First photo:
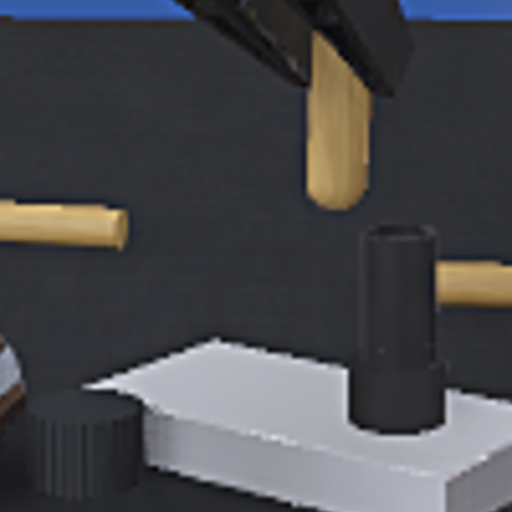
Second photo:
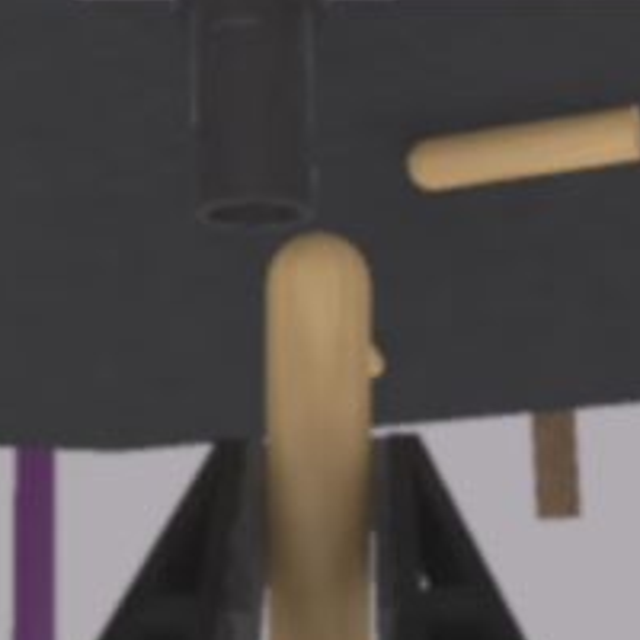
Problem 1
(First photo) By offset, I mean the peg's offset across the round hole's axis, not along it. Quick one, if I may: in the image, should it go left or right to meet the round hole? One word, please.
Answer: right
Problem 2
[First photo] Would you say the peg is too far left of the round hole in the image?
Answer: Yes
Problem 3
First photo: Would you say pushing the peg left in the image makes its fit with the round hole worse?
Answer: Yes
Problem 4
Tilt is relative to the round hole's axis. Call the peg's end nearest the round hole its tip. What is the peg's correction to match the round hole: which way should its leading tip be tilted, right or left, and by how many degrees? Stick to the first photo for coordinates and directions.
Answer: Right, 2.3 degrees
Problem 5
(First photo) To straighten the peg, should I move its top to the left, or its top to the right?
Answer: Top to the left
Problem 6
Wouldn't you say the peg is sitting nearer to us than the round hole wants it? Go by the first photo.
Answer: Yes
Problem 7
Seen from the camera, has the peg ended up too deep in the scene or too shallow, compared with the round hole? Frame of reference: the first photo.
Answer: Too shallow
